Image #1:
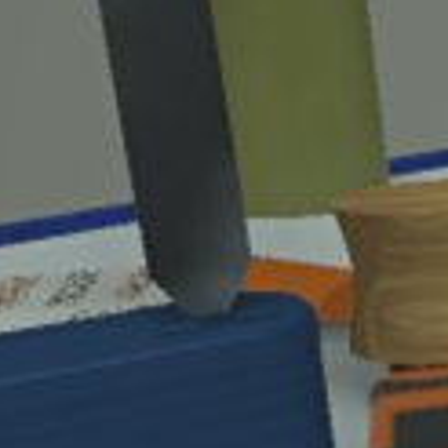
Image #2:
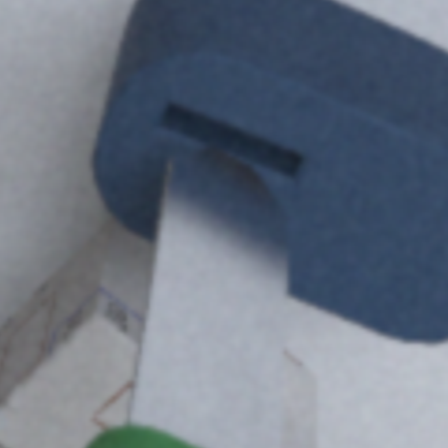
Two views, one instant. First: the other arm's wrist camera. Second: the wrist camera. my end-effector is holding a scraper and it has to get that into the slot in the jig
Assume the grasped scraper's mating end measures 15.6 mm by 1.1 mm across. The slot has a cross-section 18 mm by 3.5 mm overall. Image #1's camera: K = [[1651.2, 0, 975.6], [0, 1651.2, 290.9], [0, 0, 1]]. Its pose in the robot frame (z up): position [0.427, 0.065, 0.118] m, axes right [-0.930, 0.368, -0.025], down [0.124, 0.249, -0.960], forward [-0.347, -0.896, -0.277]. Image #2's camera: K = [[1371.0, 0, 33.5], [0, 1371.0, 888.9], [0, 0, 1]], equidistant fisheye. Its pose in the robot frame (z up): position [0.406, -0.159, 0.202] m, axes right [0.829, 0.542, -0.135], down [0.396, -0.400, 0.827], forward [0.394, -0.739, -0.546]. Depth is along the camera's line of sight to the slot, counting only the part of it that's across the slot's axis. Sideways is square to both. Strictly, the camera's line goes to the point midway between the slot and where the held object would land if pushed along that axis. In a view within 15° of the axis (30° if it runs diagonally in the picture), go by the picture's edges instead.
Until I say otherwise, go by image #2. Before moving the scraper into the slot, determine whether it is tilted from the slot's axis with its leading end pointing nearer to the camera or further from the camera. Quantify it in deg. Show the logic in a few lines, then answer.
If it were straight, the scraper would be seen about 26° from end-on
It's seen about 28° from end-on
Its rear end leans 28 - 26 = 2° further from the camera, so its leading end points nearer to the camera
Answer: 2° nearer
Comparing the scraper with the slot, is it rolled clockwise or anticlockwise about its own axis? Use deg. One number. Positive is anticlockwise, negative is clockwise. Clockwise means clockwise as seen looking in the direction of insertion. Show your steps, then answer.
Across its leading end, its midline runs from [211, 148] to [252, 168]
Matched to the slot, that would run from [210, 150] to [253, 167]
So it's rolled about 7° clockwise
Answer: -7
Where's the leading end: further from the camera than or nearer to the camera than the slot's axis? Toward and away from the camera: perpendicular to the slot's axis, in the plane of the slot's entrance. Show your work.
Image #2: leading end at [232, 158], slot at [231, 143]
Image #1: leading end at [208, 314], slot at [217, 321]
Let g be the gap along the axis, d the offset away from image #2's camera, and s the offset to the right in image #2
s ≈ 0.2 mm
In image #2 it looks 2.0 mm out along the axis: 0.42 g + 0.91 d = 2.0
In image #1 it looks 1.3 mm out along the axis: 0.97 g + 0.22 d - 0.13 s = 1.3
Solving: g = 1.0 mm, d = 1.8 mm
Answer: further
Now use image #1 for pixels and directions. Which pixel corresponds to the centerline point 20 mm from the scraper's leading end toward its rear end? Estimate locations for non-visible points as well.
[187, 193]
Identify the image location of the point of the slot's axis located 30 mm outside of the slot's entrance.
[188, 139]
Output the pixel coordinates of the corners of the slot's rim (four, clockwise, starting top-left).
[154, 330], [272, 308], [277, 313], [159, 335]
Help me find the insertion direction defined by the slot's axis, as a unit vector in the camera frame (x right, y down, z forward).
[0.02, 0.96, 0.28]
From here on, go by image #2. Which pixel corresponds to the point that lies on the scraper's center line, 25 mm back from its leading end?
[222, 263]
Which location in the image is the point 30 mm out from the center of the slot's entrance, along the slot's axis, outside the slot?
[224, 259]
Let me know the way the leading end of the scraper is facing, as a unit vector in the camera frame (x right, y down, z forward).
[0.15, -0.85, 0.50]
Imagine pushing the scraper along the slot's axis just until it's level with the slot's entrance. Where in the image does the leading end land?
[232, 155]
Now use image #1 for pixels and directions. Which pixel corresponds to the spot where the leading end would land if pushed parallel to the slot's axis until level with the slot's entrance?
[209, 320]
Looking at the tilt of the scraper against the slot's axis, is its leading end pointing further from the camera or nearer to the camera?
nearer
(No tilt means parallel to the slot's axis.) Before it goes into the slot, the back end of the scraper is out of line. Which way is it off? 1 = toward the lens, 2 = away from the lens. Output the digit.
2
